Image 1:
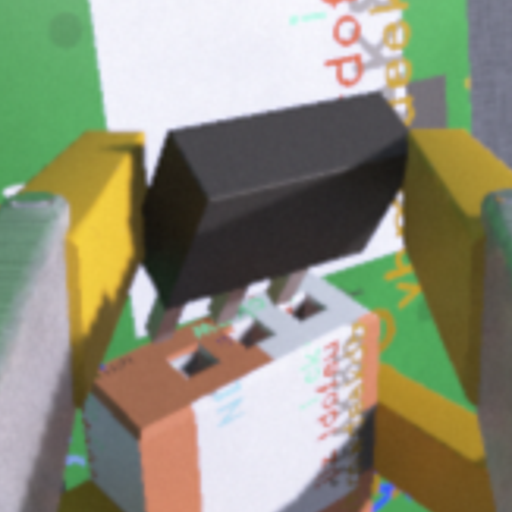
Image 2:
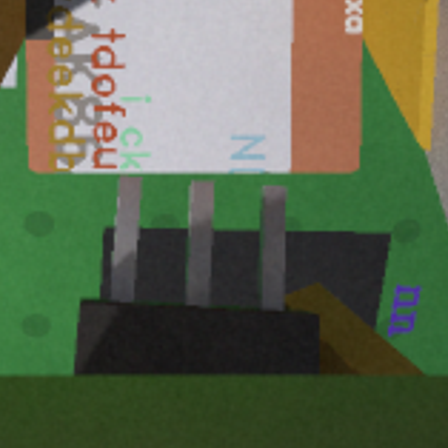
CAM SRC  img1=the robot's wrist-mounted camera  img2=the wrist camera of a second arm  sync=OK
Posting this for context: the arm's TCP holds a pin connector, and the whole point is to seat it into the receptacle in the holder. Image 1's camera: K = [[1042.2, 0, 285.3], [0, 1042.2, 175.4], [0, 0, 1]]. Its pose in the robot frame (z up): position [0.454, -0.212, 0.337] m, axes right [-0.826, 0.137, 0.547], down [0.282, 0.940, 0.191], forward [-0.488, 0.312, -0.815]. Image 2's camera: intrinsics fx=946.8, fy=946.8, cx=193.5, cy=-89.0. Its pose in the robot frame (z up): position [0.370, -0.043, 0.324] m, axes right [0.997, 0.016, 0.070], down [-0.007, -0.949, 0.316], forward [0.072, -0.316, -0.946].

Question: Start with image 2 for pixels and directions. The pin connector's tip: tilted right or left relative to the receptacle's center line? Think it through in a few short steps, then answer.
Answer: Tip at (202,181)
20 mm back along its center line: (196,312)
If it were straight, that would be at (202,296)
The difference has a component of 7.1 px left
At about 6.11 px/mm, that's 7.1 / 6.11 = 1.2 mm
Its rear end leans asin(1.2 / 20) = 3° that way, so its tip points right
Final answer: Right
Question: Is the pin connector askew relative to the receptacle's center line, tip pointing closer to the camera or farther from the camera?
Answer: Farther
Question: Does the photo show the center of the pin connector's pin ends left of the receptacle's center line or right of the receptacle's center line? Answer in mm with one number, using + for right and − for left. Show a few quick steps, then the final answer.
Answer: Tip at (202,181), receptacle at (171,152)
Gap along the axis ≈ 5.5 mm
Pushed straight in, it lands at (202,149)
Its miss has a component of 30.8 px right
Scale that way ≈ 6.06 px/mm
Offset = 30.8 / 6.06 = 5.1 mm
Final answer: 5.1
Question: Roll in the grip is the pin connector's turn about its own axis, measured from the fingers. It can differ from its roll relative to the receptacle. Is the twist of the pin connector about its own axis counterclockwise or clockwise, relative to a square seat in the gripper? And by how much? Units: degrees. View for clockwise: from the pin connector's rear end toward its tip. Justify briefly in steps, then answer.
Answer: Across its tip, its midline runs from (119,176) to (284,187)
Square in the fingers, that would run from (132,173) to (266,189)
So it's rolled about 29° counterclockwise
Final answer: Counterclockwise, 29°
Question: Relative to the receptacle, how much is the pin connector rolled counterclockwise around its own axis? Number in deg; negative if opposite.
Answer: -6
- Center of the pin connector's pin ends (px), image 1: (219,314)
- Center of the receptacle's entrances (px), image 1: (249,332)
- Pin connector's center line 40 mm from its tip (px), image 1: (291,163)
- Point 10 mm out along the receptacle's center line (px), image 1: (248,285)
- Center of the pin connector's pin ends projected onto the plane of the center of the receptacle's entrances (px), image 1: (221,339)
